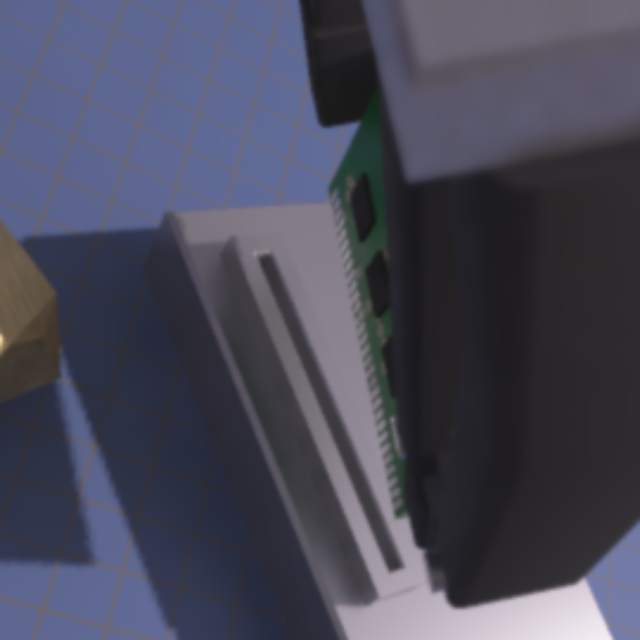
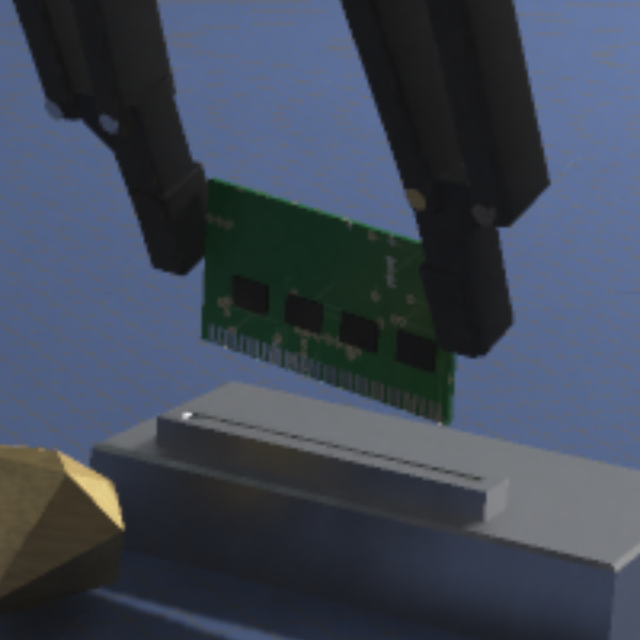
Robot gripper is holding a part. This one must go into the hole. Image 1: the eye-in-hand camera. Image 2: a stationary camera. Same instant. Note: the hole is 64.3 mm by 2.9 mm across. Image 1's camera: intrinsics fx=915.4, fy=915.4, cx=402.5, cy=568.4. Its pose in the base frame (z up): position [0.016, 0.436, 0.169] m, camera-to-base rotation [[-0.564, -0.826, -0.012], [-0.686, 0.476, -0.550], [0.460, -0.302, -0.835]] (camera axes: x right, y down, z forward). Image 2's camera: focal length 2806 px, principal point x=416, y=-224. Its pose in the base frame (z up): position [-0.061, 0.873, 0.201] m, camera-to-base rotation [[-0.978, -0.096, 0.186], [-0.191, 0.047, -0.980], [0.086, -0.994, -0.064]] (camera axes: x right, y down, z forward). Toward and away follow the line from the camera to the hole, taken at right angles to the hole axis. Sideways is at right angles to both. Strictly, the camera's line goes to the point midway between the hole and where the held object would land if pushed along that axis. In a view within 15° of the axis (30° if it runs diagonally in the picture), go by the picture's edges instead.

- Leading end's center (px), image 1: x=364, y=348
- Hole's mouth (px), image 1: x=328, y=407
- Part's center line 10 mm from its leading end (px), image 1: x=384, y=319
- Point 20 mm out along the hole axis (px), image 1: x=376, y=352
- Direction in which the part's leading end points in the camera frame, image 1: [-0.38, 0.25, 0.89]
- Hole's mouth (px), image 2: x=329, y=446
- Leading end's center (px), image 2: x=322, y=380
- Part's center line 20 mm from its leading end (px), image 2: x=327, y=284
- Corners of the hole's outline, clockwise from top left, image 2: x=184, y=416, x=191, y=412, x=482, y=478, x=475, y=482
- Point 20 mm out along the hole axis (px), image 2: x=338, y=347
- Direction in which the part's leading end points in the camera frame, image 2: [-0.06, 0.98, 0.17]
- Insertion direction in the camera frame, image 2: [-0.09, 0.99, 0.06]
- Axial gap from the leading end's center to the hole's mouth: 11.4 mm
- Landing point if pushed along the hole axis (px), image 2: x=317, y=436
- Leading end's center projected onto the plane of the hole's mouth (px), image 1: x=337, y=379
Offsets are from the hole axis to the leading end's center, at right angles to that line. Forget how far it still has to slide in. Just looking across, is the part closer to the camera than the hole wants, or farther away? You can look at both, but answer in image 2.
farther away
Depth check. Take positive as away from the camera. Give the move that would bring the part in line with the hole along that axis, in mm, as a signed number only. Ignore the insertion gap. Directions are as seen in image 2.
-5.9
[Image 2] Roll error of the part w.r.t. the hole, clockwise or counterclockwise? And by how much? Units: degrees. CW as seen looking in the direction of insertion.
12° clockwise
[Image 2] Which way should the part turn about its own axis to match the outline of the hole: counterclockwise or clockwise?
Counterclockwise
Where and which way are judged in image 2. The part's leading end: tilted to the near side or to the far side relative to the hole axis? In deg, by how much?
6° to the far side
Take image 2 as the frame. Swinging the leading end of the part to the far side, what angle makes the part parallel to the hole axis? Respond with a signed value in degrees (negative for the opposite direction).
-6
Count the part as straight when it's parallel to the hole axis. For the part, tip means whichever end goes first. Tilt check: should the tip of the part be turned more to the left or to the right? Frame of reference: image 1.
left
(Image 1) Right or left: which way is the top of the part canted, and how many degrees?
Left, 2 degrees
